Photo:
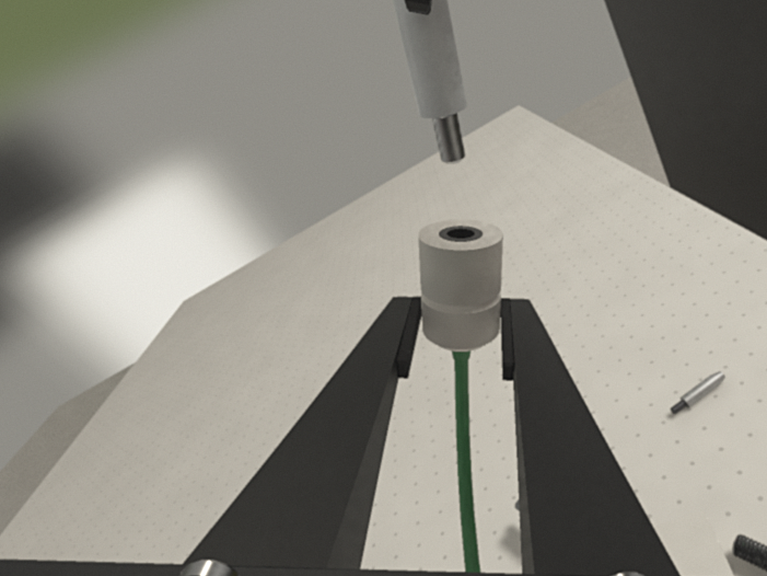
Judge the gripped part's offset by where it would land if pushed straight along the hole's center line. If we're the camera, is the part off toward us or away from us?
away from us

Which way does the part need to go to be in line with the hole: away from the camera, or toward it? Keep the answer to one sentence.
It needs to go toward the camera.

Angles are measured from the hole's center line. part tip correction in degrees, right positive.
-11.1

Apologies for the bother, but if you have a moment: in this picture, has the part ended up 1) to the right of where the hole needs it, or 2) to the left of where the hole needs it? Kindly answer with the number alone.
2

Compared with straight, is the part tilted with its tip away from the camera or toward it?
It's tilted with its tip away from the camera.
